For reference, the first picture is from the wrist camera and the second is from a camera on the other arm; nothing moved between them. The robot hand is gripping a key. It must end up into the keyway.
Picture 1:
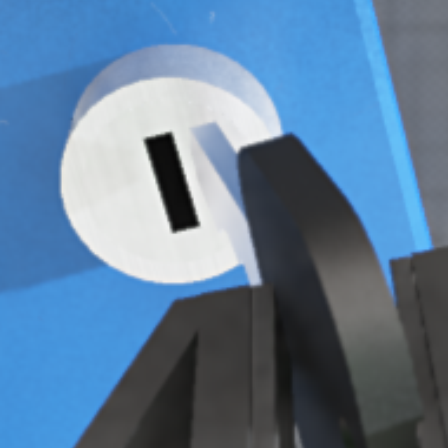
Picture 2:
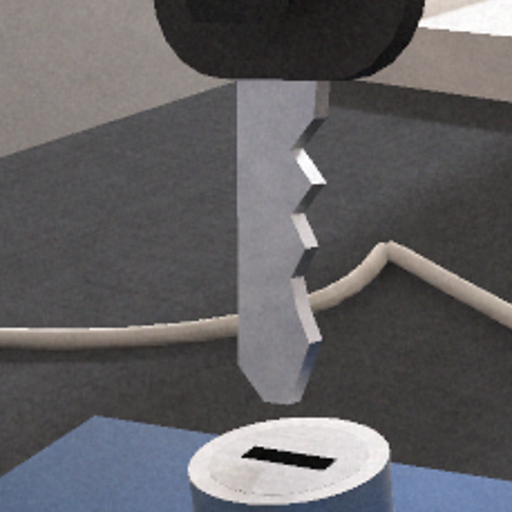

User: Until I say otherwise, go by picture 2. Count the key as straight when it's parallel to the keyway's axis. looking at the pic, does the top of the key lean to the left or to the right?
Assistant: right
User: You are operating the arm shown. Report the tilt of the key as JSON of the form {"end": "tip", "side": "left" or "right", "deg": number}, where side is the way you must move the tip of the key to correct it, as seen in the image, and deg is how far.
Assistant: {"end": "tip", "side": "right", "deg": 6}
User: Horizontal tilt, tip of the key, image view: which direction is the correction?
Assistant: Right
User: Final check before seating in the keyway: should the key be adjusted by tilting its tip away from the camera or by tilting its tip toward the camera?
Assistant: It should be adjusted by tilting its tip 11° away from the camera.
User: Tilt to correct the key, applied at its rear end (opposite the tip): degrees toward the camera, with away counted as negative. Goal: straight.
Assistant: 11°
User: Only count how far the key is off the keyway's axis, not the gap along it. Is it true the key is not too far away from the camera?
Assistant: No
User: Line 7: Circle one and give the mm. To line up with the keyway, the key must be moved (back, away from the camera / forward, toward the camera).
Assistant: Forward, toward the camera, 4.4 mm
